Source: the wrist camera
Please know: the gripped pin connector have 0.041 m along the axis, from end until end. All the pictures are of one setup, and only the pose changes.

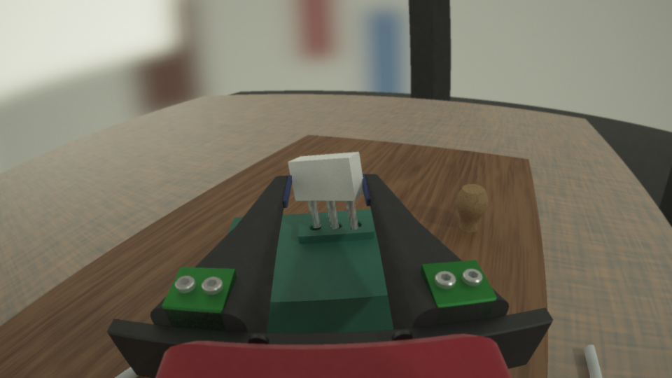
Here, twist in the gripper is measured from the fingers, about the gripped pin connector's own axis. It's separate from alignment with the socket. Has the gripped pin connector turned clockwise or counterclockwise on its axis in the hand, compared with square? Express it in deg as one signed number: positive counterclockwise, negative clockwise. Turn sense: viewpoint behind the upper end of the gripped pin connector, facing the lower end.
-28.8
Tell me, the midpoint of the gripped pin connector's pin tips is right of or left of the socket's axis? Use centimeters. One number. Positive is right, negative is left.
-0.05
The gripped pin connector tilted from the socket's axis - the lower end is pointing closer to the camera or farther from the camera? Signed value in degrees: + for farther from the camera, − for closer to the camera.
-9.9

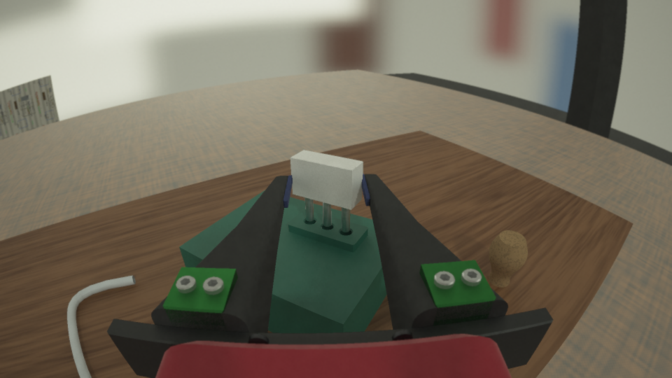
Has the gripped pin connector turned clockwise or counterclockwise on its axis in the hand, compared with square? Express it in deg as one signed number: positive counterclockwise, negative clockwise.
-30.6
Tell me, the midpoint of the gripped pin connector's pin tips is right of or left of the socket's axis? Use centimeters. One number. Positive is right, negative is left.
-0.01
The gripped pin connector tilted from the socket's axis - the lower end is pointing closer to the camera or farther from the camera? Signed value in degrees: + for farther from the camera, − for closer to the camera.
0.0

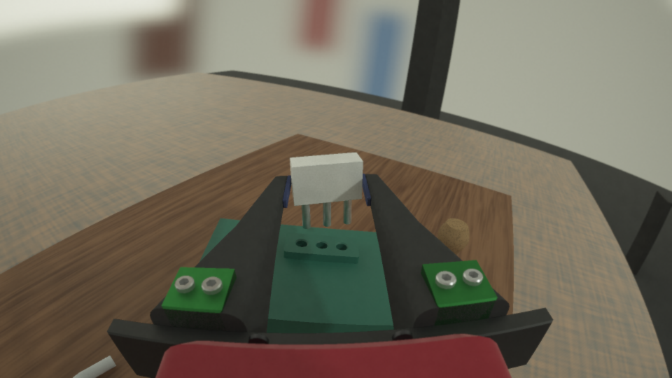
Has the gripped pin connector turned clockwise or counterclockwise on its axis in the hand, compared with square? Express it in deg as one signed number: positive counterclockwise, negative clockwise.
9.4
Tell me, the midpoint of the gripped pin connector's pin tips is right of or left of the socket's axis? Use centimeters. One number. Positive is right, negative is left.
0.17
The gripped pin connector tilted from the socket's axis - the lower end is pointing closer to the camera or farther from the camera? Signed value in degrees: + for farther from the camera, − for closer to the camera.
1.3

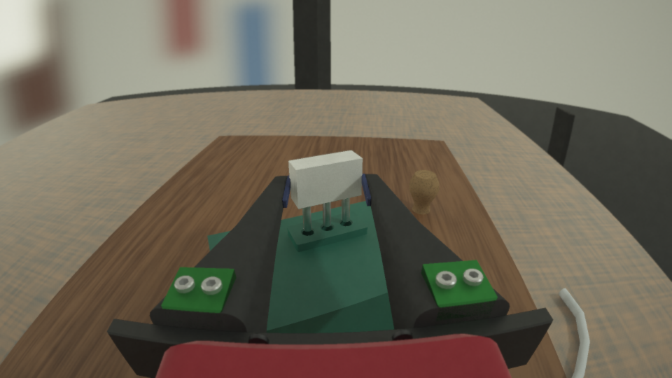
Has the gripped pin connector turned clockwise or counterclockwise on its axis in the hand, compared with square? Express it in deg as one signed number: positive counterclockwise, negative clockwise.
21.8
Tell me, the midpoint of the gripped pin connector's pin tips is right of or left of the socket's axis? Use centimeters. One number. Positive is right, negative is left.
-0.01
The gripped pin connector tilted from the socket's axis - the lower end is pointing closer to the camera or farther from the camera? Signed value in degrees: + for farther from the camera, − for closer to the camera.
-0.2

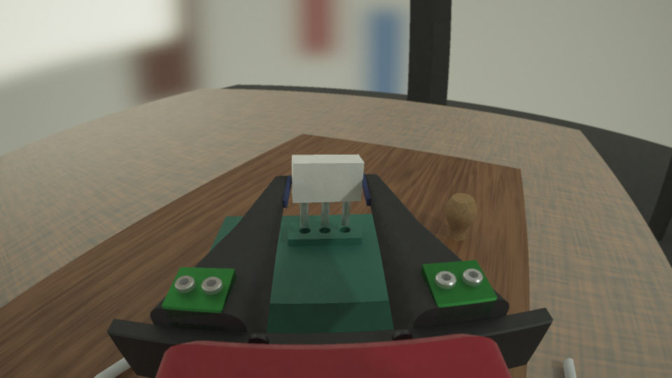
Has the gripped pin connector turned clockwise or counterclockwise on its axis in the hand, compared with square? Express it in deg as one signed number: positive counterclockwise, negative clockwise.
7.3
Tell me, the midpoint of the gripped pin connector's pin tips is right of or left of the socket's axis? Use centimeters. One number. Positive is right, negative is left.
0.00
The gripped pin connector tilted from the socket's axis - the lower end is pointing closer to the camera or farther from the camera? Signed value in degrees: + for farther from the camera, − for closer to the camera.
-0.8

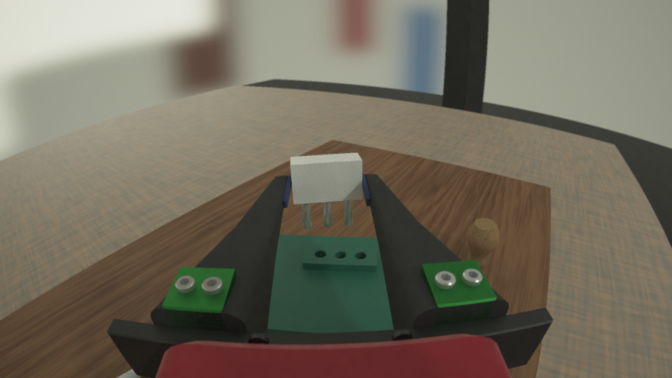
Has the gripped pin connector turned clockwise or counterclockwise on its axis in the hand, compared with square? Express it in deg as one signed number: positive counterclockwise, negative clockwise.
5.1
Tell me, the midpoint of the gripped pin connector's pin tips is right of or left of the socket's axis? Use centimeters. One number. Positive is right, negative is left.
-0.69
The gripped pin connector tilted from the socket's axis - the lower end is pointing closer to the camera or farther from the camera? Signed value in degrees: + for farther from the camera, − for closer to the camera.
-2.6

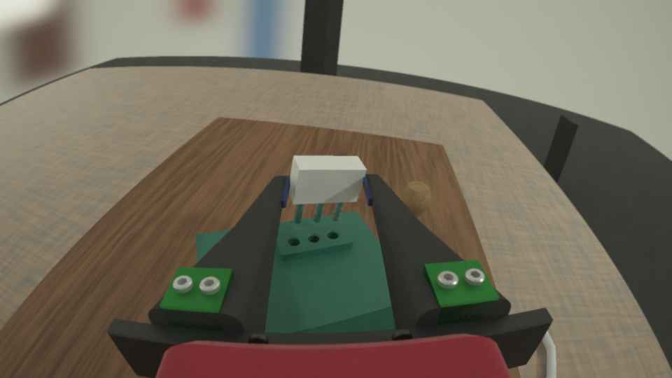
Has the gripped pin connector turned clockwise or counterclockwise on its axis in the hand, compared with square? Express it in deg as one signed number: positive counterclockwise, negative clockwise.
16.4
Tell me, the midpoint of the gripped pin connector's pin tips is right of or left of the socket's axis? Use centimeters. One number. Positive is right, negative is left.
0.10
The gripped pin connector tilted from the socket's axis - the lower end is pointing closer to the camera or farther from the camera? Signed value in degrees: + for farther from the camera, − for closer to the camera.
5.0

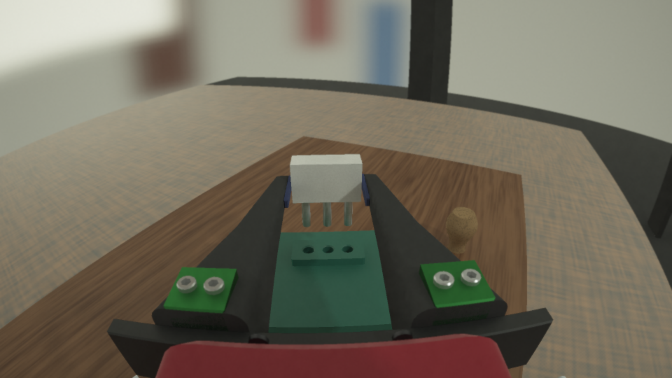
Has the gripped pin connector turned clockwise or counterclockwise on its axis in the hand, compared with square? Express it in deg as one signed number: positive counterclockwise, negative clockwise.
0.0
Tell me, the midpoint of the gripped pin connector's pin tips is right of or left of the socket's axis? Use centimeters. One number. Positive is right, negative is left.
0.00
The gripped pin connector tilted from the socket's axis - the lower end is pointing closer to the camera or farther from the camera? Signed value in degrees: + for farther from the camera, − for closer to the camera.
0.0
